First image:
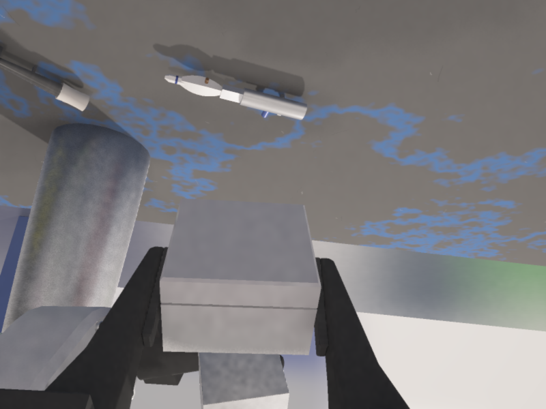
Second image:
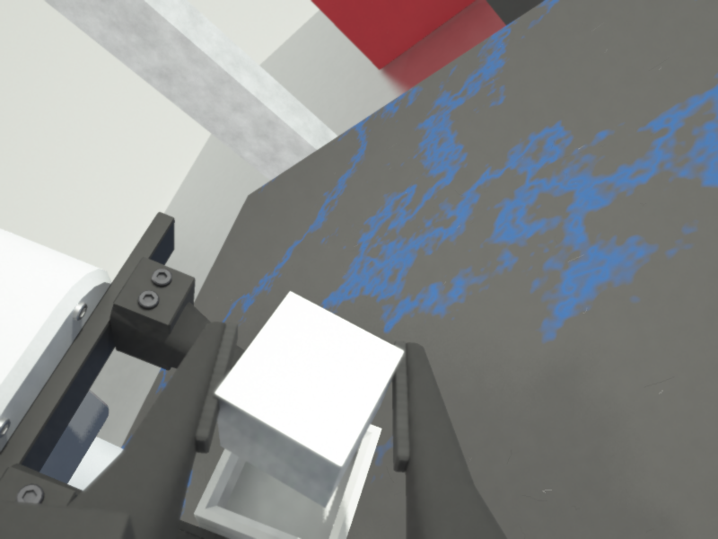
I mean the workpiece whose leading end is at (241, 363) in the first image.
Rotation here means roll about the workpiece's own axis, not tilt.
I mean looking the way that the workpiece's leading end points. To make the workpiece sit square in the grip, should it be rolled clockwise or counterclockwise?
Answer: counterclockwise

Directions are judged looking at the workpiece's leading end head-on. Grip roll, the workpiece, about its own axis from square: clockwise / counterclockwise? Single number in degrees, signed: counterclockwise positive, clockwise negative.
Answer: 24
